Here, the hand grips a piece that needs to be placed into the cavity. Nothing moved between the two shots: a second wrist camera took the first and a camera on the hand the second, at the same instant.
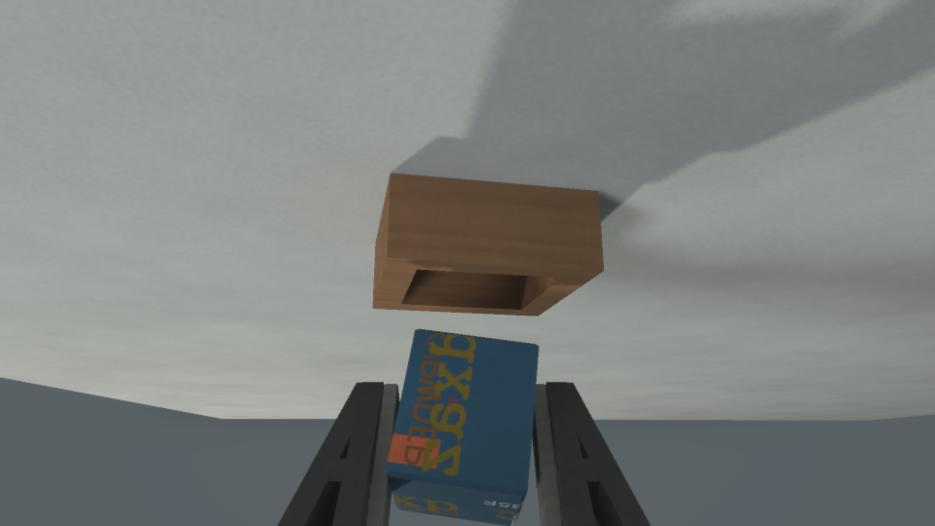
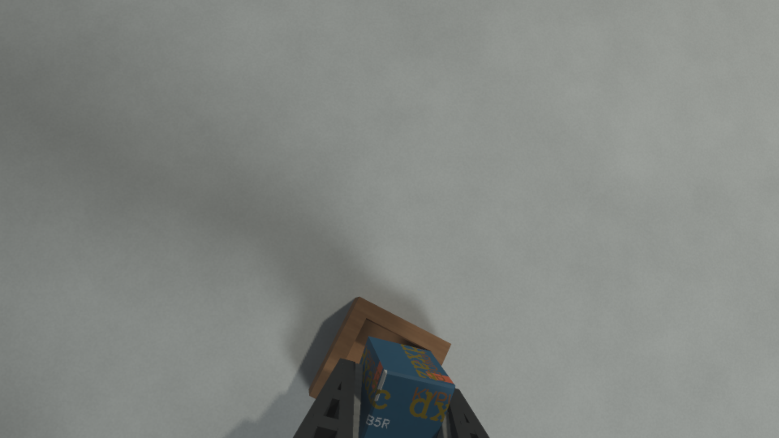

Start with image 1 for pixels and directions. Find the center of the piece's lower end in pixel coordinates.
(475,361)
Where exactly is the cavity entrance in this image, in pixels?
(475,292)
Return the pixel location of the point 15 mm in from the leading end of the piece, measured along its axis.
(462,450)
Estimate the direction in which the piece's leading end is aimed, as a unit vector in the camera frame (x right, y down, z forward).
[0.13, -0.81, 0.56]
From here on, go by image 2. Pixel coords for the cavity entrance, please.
(382,369)
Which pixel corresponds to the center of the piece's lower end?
(389,374)
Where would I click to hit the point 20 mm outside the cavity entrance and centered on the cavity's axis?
(393,376)
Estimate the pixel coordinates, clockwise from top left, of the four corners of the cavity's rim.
(366,317), (431,351), (399,421), (331,387)
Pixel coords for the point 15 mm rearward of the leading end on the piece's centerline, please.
(401,399)
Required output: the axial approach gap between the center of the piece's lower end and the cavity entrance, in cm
1.20
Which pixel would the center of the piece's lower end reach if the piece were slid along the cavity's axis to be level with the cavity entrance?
(382,369)
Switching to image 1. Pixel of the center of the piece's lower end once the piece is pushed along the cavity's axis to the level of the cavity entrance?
(475,291)
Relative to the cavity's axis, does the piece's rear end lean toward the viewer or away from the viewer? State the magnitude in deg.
17.7 degrees toward
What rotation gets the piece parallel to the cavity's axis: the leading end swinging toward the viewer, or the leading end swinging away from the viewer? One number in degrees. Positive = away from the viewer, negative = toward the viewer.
-17.7
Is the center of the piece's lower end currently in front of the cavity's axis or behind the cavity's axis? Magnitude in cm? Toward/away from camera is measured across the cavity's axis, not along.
0.02 cm in front
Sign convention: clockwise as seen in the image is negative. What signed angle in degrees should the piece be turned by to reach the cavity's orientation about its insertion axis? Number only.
-11.7
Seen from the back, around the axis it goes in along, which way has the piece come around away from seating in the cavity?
Counterclockwise
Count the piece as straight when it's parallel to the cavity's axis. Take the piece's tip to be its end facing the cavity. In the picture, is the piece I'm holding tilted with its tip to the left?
No
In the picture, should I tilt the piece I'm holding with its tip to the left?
Yes
